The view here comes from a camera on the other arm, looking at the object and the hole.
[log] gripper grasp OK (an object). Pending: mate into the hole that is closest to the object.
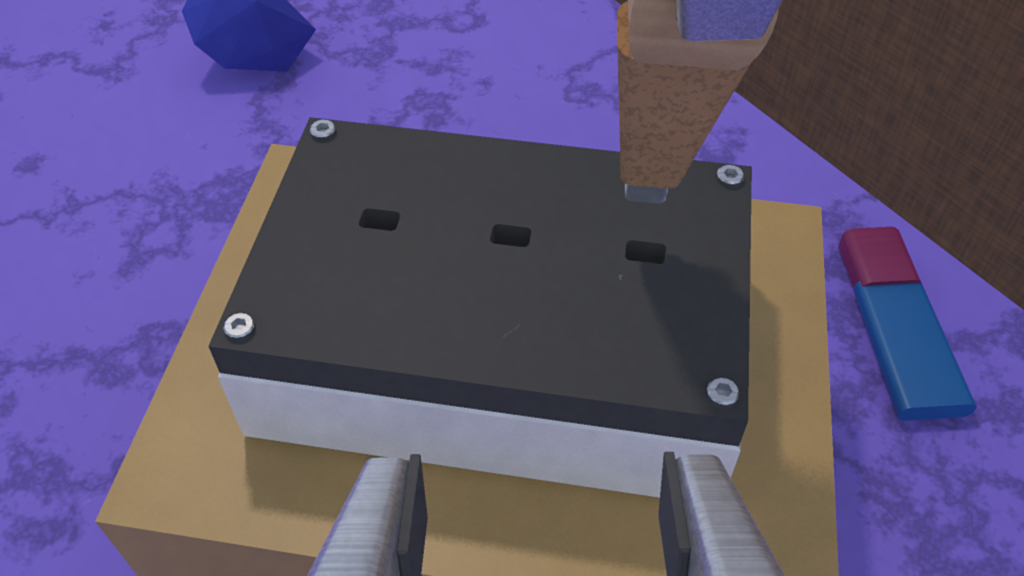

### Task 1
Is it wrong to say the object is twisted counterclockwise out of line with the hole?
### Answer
No

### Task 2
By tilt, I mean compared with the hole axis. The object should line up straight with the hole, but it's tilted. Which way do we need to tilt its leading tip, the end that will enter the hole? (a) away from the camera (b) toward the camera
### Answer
b

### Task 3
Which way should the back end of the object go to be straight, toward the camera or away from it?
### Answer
Away from the camera, by 4.0°.

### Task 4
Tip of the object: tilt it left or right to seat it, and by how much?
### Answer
Right by 3.7°

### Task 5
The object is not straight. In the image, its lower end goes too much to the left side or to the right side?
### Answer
left

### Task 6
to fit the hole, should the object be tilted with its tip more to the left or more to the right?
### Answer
right

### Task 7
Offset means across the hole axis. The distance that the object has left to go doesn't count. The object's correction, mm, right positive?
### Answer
2.3 mm

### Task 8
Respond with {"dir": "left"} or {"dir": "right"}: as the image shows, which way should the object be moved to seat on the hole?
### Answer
{"dir": "right"}

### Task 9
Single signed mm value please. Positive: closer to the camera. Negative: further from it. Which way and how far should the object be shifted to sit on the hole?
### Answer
3.5
